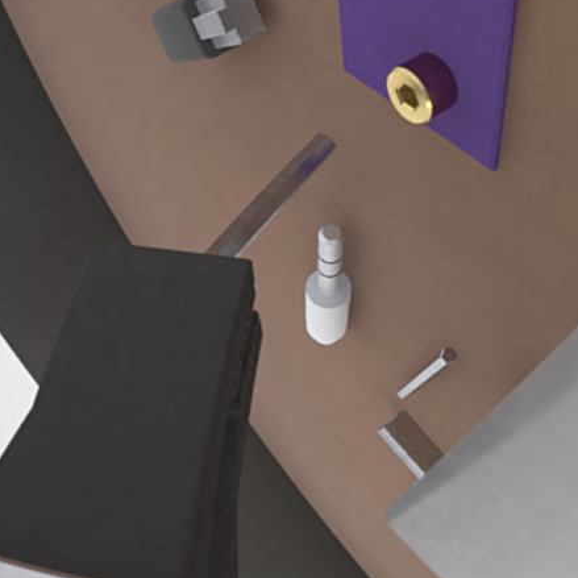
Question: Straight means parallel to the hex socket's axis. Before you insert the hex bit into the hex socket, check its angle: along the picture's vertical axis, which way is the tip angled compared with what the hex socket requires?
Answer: Up

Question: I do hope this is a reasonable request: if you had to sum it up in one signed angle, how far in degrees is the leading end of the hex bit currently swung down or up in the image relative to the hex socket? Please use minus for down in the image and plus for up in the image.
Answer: +11.3°

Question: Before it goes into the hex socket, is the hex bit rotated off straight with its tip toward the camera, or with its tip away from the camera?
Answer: It's rotated with its tip away from the camera.

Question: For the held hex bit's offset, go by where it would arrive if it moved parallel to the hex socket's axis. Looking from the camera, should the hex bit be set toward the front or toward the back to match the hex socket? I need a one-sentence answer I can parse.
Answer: It should be set toward the front.
